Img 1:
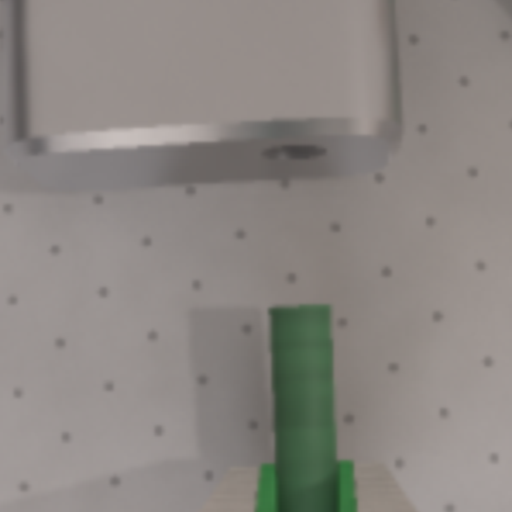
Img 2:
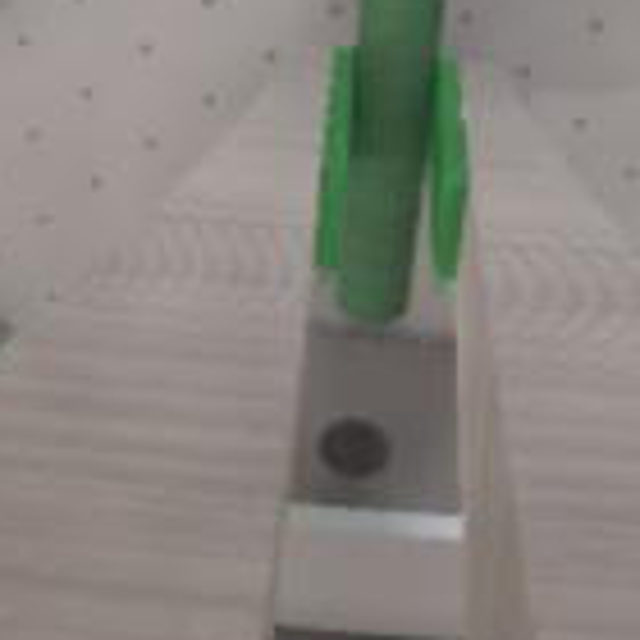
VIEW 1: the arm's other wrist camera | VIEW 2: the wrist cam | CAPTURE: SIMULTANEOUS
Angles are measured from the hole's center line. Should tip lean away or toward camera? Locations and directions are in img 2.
away
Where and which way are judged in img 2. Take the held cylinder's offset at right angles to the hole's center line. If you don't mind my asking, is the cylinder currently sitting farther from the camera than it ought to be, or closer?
farther
